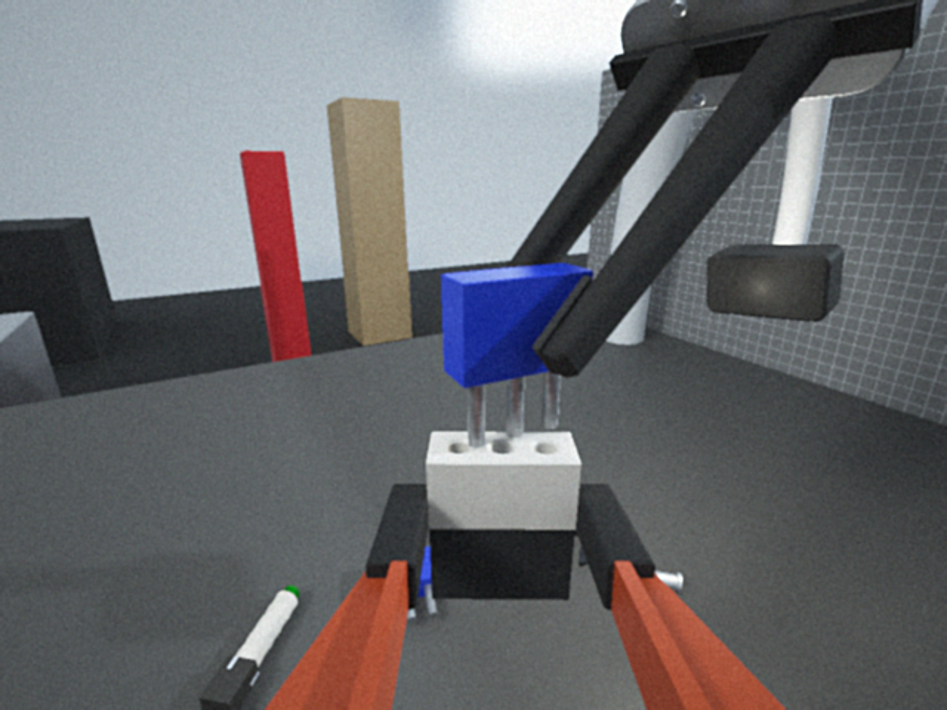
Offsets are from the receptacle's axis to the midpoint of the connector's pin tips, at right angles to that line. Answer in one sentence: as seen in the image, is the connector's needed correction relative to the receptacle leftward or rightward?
Its needed correction is leftward.
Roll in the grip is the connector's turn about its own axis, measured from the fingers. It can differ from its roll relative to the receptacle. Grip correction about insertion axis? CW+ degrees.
-14°
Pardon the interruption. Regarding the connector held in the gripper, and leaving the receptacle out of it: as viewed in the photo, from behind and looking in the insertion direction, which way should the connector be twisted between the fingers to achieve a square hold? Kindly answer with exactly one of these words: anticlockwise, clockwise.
anticlockwise
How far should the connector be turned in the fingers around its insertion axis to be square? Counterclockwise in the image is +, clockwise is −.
14°
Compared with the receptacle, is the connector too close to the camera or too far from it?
Too far
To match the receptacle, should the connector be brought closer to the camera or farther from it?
Closer
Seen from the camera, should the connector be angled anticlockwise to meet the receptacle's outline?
No
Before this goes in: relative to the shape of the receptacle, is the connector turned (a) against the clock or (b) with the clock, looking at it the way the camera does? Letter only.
a
